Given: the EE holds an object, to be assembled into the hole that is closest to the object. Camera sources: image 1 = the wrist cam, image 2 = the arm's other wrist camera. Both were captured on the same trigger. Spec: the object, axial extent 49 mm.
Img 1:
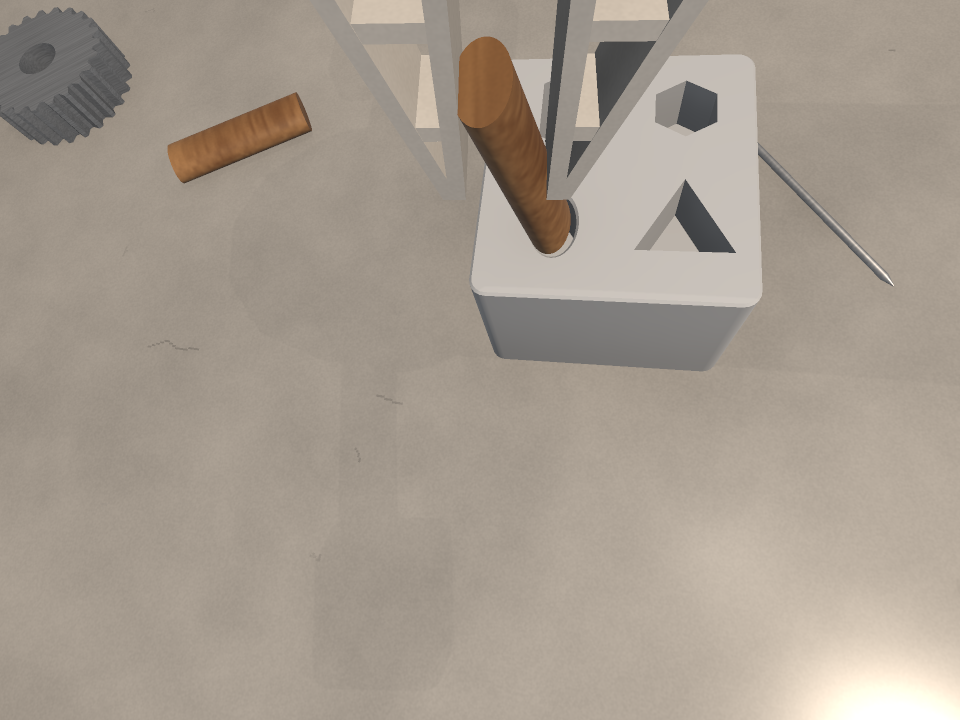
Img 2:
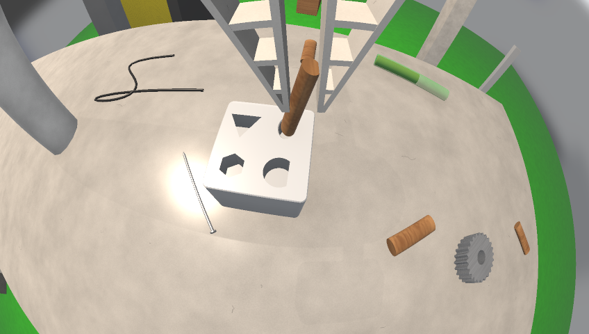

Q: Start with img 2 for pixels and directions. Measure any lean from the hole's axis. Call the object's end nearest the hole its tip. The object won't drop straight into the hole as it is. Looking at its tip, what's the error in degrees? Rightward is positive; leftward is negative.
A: -10.0°
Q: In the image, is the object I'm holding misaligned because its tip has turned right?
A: No
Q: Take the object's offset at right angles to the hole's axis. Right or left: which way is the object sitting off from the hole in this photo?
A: right
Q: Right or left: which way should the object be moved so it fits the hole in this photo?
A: left
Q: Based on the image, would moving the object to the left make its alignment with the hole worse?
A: No
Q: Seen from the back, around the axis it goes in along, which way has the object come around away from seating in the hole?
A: Counterclockwise
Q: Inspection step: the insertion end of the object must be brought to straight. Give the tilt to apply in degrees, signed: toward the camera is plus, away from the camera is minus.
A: -5.3°
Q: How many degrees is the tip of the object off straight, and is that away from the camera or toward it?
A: 5.3°, toward the camera
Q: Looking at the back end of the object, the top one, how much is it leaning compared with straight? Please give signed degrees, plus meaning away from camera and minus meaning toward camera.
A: +5.3°
